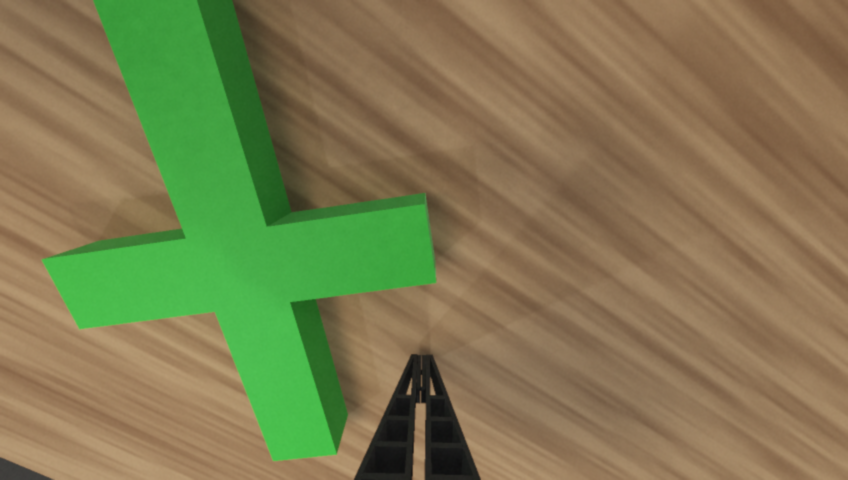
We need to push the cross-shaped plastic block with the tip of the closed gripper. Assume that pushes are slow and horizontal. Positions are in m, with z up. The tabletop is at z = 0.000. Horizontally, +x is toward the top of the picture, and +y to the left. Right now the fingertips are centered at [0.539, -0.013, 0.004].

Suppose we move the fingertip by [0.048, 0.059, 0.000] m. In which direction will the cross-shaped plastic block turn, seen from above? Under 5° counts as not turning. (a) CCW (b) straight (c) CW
b

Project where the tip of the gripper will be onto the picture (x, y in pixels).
[260, 249]

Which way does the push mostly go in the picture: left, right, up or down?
left

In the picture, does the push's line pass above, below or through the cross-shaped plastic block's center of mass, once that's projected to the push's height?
Through it
